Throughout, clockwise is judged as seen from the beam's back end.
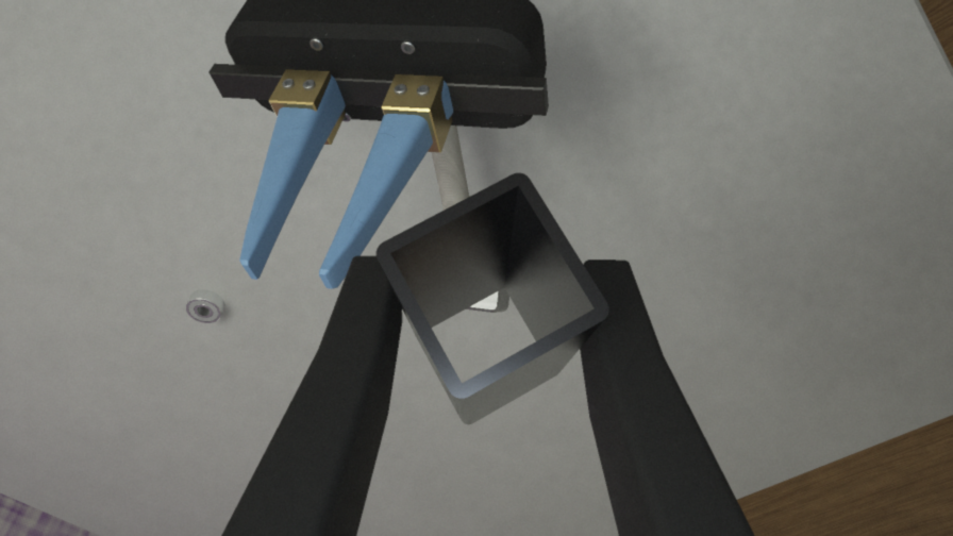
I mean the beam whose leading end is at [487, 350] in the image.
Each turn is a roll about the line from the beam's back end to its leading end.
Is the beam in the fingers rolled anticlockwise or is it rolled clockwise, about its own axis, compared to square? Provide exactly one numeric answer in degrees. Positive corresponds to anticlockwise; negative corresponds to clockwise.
30
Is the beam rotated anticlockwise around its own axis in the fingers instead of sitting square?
Yes
